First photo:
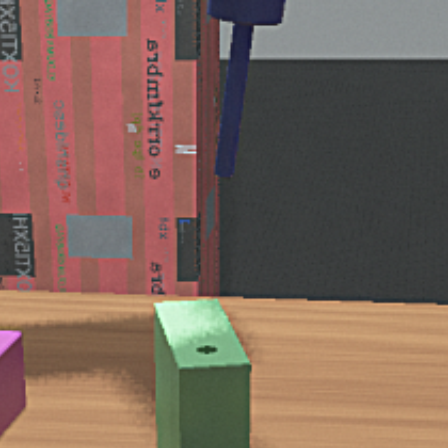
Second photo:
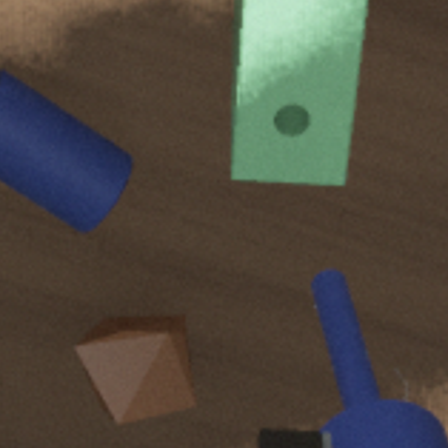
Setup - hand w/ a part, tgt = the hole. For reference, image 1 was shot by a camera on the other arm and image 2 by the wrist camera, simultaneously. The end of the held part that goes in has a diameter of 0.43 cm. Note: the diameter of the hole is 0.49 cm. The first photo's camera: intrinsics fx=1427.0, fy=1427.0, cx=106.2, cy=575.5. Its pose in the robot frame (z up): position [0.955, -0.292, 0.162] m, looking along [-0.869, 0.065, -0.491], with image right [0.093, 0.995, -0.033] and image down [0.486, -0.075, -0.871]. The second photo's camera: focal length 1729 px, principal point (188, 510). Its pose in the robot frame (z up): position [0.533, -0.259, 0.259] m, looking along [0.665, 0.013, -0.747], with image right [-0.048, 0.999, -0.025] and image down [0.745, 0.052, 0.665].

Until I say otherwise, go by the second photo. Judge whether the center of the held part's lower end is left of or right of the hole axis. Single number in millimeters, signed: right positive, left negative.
3.5
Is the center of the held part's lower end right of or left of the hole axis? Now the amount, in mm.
right, 3.5 mm
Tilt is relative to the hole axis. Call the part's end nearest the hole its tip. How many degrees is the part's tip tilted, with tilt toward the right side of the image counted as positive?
-7°
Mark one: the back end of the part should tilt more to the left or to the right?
left
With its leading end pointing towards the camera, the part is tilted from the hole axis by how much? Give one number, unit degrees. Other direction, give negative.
1
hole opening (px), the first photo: (207, 349)
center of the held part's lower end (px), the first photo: (223, 175)
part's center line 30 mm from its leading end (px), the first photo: (243, 28)
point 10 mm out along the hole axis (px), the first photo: (207, 307)
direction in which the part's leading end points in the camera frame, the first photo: [-0.09, 0.87, 0.49]
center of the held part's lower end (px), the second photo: (328, 282)
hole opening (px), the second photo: (292, 120)
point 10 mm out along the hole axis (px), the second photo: (293, 157)
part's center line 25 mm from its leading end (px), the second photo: (365, 414)
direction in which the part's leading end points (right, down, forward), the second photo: [-0.10, -0.67, 0.73]
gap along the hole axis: 39.1 mm
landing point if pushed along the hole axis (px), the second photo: (318, 121)
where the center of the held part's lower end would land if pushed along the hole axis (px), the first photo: (222, 348)
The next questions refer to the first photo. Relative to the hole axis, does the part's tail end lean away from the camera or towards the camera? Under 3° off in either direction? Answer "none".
none
